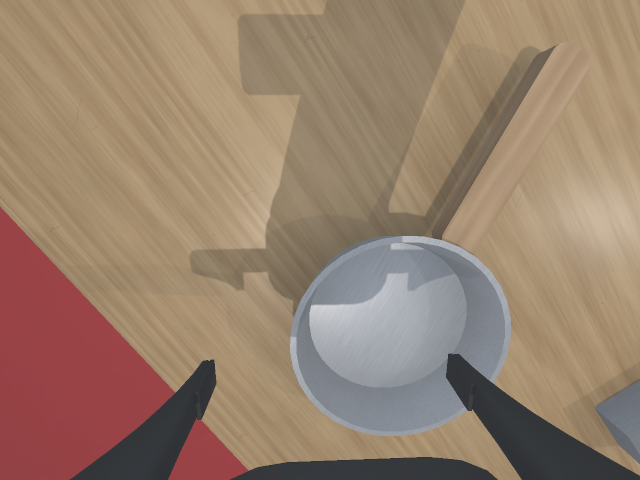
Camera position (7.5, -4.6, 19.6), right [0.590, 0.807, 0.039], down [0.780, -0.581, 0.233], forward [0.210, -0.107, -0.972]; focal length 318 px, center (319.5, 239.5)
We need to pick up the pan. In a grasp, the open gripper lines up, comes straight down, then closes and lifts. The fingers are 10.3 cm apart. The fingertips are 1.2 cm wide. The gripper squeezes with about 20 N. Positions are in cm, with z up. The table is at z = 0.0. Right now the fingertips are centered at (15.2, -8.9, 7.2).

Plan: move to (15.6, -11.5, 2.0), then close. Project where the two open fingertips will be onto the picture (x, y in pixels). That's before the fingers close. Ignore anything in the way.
(210, 342) and (378, 338)

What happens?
It swings in the fingers, since they grip too far from its center of mass.
